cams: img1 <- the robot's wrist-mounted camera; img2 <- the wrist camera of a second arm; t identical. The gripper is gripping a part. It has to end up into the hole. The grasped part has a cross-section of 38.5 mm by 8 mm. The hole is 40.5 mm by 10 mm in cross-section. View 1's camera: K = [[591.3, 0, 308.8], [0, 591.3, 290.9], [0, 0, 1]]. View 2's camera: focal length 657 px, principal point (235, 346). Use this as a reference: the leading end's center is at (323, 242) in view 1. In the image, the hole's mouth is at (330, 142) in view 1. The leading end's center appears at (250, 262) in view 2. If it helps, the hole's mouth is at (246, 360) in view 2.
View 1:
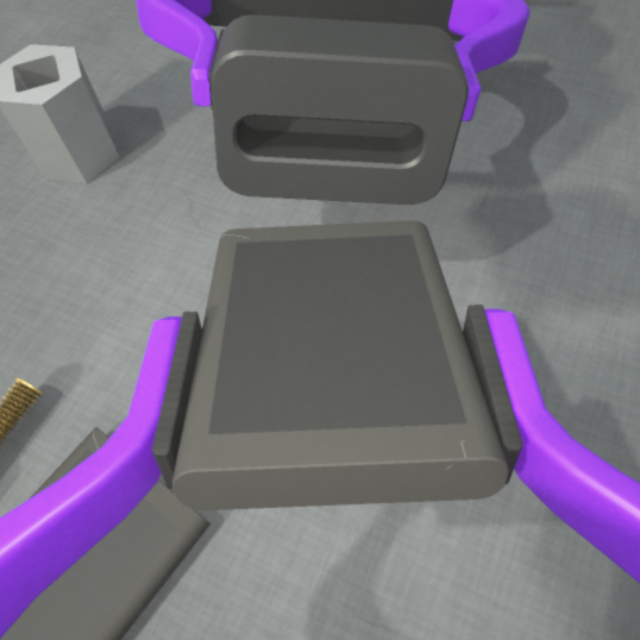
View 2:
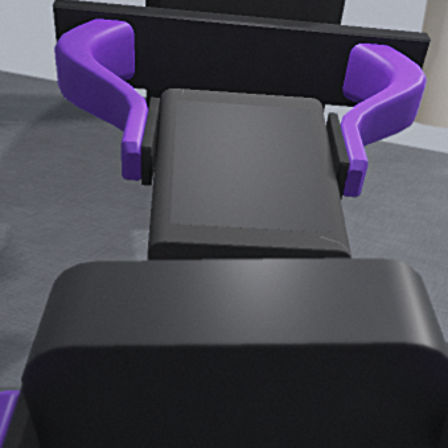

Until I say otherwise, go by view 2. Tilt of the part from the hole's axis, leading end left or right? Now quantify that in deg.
Right, 1°
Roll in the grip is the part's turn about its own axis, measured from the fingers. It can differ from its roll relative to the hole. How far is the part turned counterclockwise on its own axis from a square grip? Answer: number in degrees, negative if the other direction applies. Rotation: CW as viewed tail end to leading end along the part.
0
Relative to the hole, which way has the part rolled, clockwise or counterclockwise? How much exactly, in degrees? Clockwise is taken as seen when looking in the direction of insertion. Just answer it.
Counterclockwise, 6°
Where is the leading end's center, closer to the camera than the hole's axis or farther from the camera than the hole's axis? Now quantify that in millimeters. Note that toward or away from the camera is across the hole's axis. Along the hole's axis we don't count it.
Farther, 3 mm
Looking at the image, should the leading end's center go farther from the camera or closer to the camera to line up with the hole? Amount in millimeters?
Closer, 3 mm
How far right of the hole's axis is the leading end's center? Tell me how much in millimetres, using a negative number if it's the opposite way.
+1
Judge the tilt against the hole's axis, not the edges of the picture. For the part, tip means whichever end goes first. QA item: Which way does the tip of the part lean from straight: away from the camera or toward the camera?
The tip leans 9° away from the camera.
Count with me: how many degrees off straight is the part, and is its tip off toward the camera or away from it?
9 degrees, away from the camera.
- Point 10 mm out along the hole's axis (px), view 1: (330, 169)
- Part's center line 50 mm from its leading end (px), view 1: (339, 473)
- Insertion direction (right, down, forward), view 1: [0.01, -0.73, 0.69]
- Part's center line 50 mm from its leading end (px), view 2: (242, 112)
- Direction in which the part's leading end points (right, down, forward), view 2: [0.03, 0.78, -0.62]
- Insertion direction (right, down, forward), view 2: [0.00, 0.67, -0.74]
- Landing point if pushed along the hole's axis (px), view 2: (254, 372)
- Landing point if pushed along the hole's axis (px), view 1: (323, 152)
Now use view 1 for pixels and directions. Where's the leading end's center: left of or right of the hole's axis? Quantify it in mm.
Left, 2 mm
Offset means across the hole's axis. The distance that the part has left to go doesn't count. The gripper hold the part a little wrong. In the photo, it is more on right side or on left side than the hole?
Left side
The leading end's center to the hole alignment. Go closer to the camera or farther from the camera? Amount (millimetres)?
Closer, 2 mm
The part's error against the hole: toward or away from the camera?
Away
